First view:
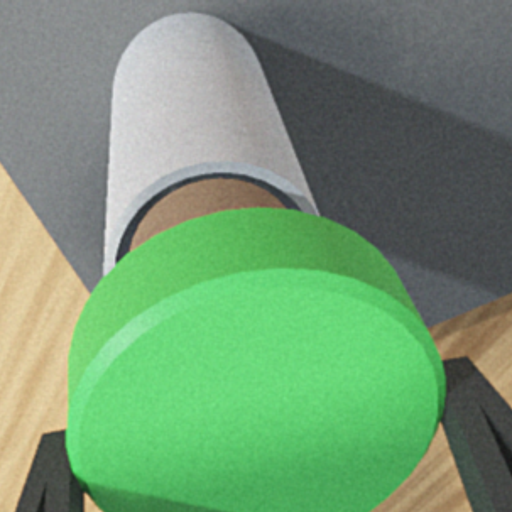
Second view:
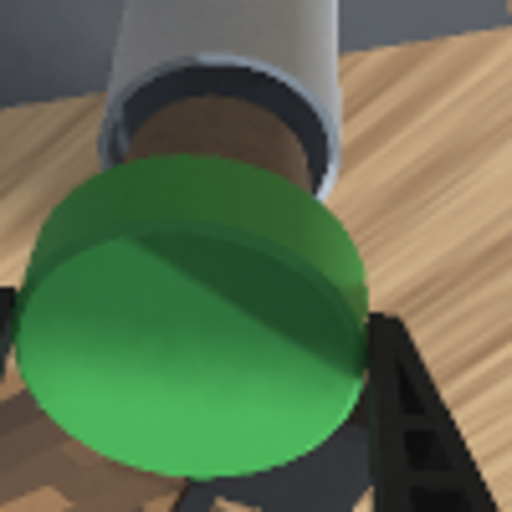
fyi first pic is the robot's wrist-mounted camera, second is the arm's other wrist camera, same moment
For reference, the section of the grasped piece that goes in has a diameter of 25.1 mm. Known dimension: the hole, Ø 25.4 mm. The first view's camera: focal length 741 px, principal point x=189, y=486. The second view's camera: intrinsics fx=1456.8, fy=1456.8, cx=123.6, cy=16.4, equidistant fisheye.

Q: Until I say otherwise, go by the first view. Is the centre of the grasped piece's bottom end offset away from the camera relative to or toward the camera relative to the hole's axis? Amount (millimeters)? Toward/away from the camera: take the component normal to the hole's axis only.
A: 1.9 mm toward
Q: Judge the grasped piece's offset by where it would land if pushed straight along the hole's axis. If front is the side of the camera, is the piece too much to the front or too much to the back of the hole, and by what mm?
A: Too much to the front, 1.9 mm.
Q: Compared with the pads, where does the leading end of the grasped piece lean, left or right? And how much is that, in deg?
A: 3° left
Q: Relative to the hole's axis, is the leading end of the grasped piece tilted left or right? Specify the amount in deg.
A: 2° left
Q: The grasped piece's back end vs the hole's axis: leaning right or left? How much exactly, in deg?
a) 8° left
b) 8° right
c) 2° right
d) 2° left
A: c
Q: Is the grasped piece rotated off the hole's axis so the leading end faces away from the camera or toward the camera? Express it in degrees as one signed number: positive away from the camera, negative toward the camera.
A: -2
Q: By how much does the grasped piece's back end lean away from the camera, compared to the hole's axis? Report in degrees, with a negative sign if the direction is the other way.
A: +2
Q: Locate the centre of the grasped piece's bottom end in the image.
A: x=215, y=263
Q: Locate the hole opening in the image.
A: x=216, y=274
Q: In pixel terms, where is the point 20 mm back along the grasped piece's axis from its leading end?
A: x=239, y=364
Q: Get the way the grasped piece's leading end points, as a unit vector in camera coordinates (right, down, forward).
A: [-0.10, -0.73, 0.68]
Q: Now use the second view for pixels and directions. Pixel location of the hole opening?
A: x=218, y=155
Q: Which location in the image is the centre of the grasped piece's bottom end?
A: x=217, y=172
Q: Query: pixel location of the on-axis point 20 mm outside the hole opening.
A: x=207, y=272
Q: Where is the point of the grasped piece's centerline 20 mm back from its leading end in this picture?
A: x=198, y=285
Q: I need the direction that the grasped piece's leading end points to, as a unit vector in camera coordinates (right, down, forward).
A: [0.15, -0.50, 0.85]
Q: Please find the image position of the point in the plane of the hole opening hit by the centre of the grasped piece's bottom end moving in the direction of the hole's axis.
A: x=217, y=168
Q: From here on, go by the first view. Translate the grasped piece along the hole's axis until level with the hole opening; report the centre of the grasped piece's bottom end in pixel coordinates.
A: x=214, y=260
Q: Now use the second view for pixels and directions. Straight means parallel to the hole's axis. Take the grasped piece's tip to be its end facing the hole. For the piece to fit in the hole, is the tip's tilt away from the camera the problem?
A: Yes
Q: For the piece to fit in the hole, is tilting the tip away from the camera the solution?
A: No
